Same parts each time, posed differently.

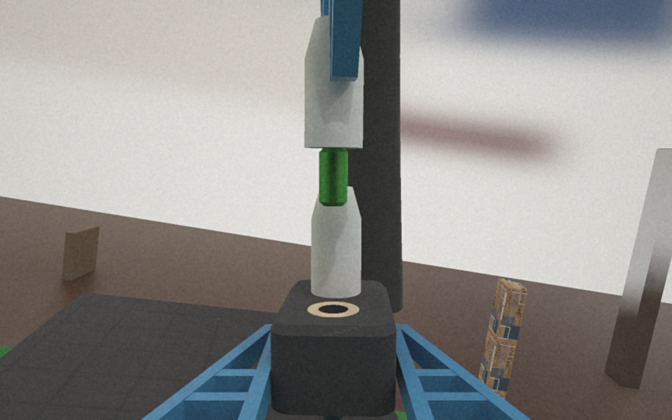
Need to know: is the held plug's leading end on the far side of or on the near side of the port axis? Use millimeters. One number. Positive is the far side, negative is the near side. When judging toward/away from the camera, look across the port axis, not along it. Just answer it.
-0.2
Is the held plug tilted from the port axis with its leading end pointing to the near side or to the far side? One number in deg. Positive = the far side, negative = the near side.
0
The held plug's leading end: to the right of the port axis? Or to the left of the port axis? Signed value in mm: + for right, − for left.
-0.1
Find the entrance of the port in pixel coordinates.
[333, 309]

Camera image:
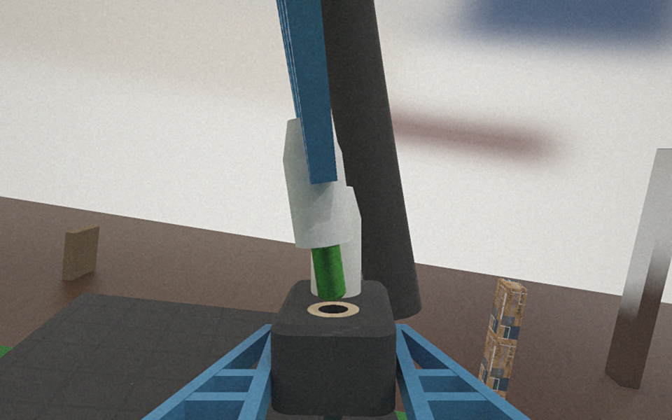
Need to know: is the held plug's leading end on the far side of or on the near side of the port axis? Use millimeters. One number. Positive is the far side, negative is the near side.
-1.9
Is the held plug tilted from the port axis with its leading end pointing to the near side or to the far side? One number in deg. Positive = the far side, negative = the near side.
0
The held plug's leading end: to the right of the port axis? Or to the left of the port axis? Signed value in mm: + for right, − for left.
-0.1
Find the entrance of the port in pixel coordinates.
[333, 309]

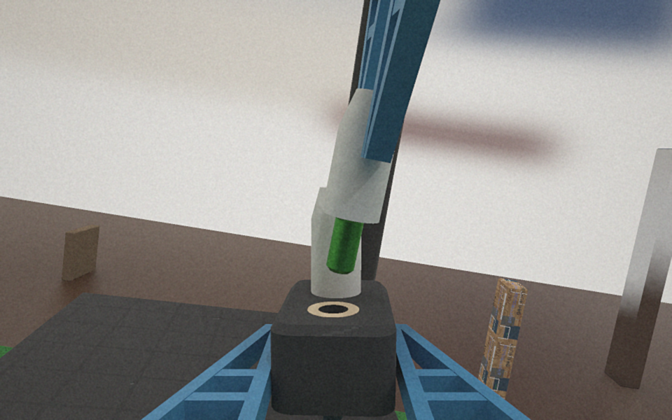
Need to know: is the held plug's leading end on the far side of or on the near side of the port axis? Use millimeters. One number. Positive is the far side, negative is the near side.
-0.7
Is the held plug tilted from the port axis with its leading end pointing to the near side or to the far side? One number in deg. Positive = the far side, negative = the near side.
+3
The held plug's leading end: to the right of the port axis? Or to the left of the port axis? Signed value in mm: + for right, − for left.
+1.1
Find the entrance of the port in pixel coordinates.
[333, 309]

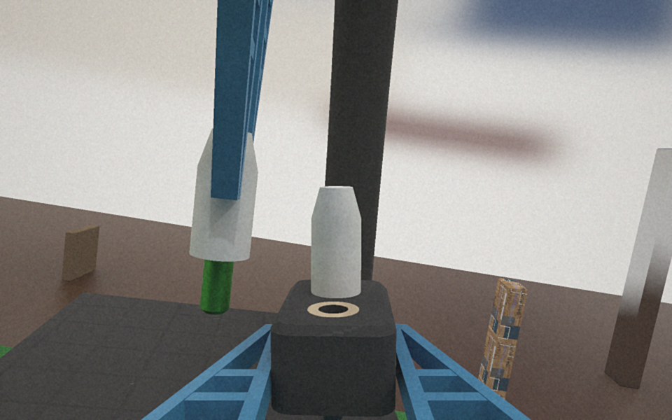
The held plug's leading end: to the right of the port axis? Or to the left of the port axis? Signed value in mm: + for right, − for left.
-22.8
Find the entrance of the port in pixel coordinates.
[333, 309]

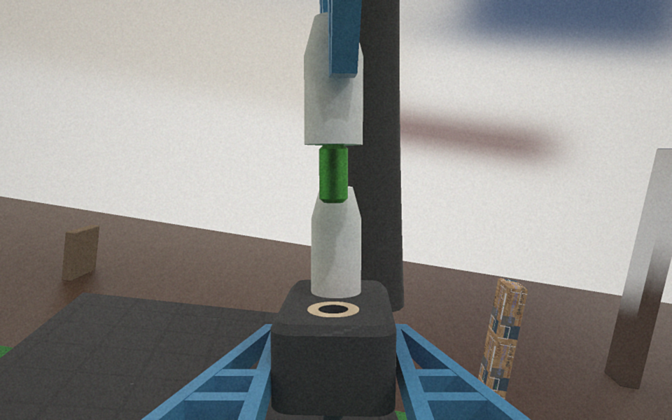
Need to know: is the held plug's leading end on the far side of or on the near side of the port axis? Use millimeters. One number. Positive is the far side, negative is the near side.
0.0
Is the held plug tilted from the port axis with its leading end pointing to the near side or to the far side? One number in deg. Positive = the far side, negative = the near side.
0
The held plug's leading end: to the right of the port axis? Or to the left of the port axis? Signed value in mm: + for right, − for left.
0.0
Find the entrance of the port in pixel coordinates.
[333, 309]

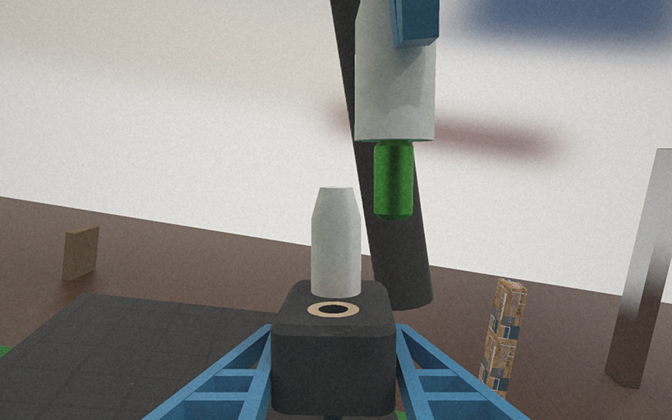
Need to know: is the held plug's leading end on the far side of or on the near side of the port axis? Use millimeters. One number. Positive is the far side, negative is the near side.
-23.6
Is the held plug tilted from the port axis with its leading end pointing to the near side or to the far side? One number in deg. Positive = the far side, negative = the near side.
0
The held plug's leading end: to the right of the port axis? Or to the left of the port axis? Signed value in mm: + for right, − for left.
+9.8
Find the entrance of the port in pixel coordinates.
[333, 309]

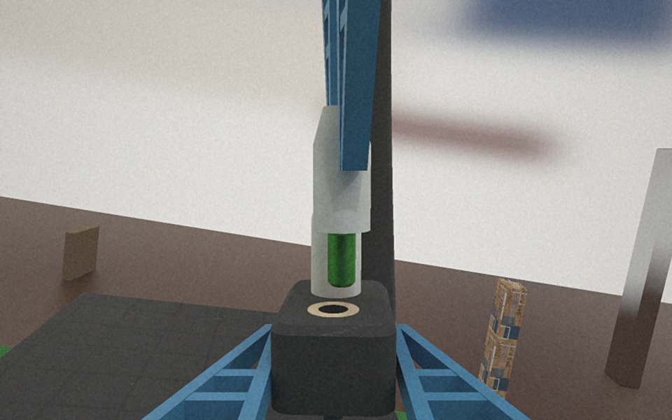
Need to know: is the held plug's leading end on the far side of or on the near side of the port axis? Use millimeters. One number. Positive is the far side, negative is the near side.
+0.2
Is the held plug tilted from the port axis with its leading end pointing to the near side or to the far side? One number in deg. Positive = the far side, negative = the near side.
0
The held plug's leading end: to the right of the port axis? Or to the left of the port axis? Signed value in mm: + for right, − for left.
+1.6
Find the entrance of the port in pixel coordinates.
[333, 309]

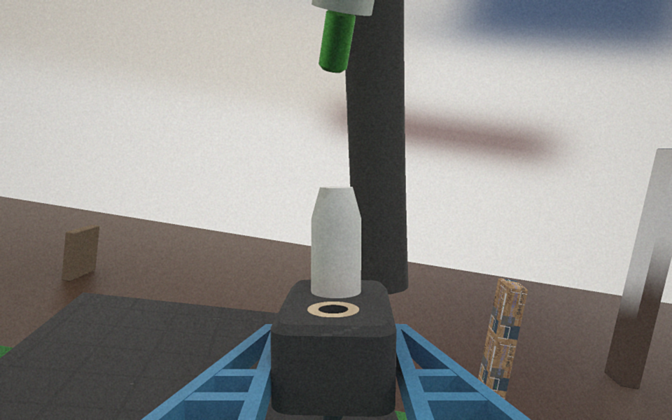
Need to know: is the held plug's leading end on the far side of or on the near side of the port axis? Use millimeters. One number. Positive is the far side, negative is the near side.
+2.5
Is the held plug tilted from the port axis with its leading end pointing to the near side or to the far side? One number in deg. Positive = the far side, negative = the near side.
+22
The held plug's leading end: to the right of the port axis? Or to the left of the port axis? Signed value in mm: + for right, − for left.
-0.3
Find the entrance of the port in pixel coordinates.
[333, 309]
